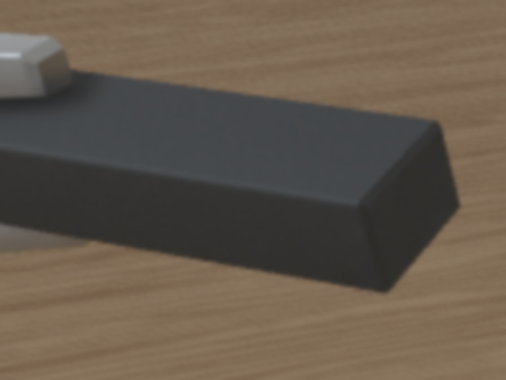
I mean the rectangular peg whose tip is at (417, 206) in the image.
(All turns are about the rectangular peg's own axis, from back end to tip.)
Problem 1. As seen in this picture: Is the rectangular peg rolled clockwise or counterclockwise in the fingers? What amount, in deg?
Counterclockwise, 11°

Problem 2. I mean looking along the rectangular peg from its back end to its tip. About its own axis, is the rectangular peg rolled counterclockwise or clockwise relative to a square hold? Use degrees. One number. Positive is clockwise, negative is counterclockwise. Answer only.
11

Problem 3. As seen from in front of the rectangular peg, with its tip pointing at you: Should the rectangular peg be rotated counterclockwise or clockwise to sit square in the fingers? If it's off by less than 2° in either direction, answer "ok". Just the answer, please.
Clockwise

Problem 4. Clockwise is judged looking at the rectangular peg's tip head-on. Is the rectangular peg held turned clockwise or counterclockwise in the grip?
Counterclockwise
